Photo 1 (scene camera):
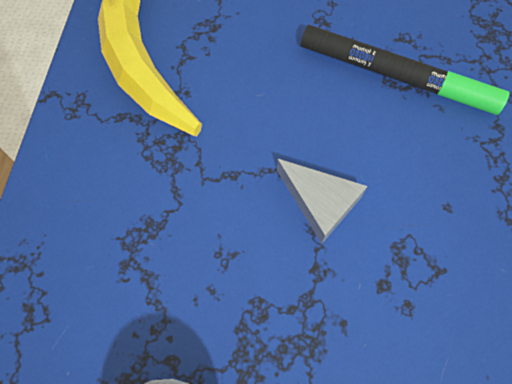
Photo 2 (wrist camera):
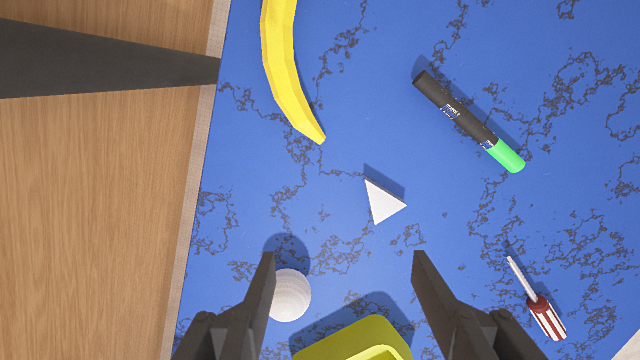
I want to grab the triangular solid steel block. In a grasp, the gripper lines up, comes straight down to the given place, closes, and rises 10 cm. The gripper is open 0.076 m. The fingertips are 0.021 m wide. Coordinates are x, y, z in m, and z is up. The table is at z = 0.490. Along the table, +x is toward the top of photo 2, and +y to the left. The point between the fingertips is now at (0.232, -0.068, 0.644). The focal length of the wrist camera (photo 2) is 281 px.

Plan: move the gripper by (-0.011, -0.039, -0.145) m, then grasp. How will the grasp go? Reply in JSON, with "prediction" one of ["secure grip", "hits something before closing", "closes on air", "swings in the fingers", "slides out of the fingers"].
{"prediction": "secure grip"}
